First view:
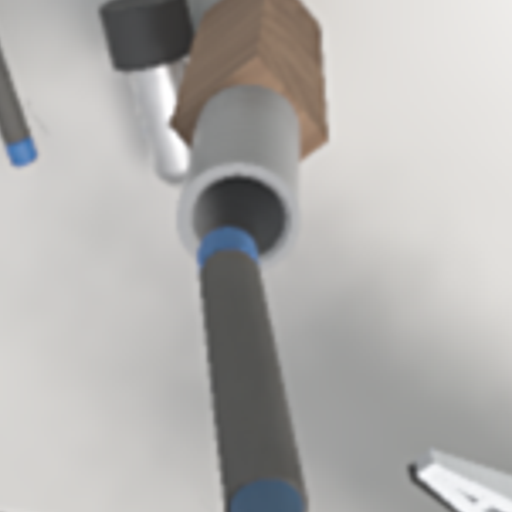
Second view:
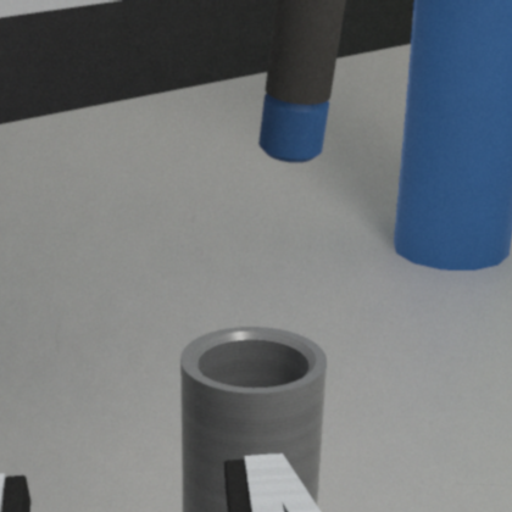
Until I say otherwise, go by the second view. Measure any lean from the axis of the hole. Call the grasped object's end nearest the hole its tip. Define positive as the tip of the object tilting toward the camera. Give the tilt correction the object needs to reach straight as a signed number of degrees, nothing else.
4

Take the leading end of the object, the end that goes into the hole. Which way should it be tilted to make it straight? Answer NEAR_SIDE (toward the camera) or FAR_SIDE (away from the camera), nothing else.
NEAR_SIDE

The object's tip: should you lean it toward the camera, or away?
toward

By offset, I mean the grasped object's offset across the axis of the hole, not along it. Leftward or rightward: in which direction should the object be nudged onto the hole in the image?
Leftward

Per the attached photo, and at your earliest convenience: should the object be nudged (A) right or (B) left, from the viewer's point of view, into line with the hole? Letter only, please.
B

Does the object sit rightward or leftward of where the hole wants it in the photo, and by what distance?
Rightward, 4 mm

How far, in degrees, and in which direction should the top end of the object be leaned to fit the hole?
5° to the left

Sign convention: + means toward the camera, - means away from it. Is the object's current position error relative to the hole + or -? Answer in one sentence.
The error is -.
